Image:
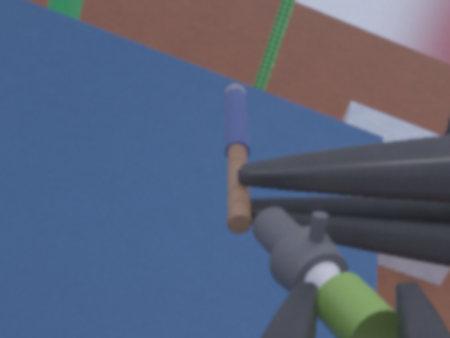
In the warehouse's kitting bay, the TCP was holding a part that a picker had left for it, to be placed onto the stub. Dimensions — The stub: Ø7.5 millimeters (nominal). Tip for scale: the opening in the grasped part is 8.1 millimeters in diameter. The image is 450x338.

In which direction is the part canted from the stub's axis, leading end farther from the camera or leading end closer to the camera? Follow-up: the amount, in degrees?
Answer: closer, 1 deg
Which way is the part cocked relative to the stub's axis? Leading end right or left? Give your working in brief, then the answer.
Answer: Leading end at (270, 224)
50 mm back along its center line: (347, 306)
If it were straight, that would be at (281, 317)
The difference has a component of 68.0 px right
At about 3.99 px/mm, that's 68.0 / 3.99 = 17.0 mm
Its tail end leans asin(17.0 / 50) = 20° that way, so its leading end points left
Final answer: left
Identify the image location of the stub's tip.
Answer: (239, 224)
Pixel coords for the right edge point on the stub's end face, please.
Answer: (249, 223)
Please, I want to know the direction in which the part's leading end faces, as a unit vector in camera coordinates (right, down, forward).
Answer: [-0.50, -0.39, 0.77]
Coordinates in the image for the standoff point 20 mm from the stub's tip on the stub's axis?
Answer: (240, 256)
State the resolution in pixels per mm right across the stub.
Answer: 3.3
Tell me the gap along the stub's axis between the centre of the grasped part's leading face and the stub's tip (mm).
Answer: 2.2 mm
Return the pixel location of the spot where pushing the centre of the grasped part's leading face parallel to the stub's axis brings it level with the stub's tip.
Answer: (269, 221)
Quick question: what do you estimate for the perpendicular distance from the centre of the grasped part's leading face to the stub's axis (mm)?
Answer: 9.5 mm
